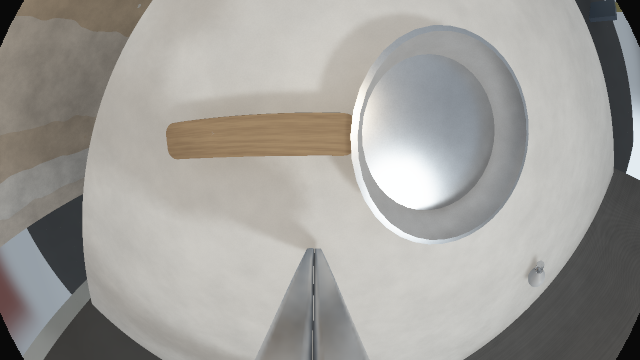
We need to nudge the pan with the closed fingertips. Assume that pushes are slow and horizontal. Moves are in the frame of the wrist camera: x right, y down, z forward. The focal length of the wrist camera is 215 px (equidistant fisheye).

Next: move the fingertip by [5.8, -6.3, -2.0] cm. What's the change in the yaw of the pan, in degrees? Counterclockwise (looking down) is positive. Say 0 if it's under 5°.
0
